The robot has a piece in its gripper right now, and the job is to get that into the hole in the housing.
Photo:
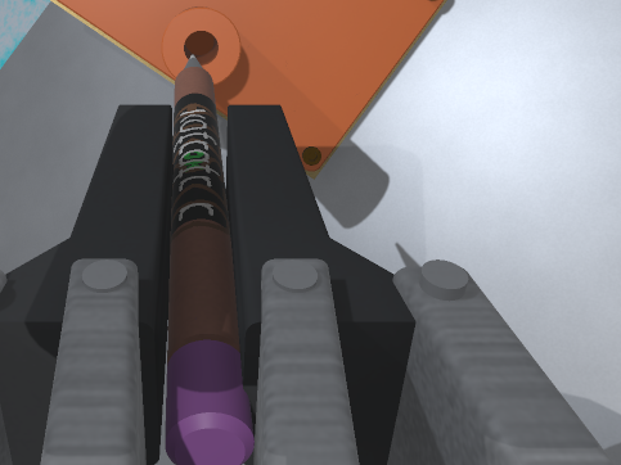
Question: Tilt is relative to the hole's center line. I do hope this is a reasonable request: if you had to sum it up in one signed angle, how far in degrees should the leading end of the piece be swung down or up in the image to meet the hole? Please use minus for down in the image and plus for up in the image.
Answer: -15°
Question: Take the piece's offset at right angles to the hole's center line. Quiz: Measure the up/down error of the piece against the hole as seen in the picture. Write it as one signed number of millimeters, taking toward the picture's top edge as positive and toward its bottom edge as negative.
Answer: -1.1 mm
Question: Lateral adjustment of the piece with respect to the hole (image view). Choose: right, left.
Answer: Right
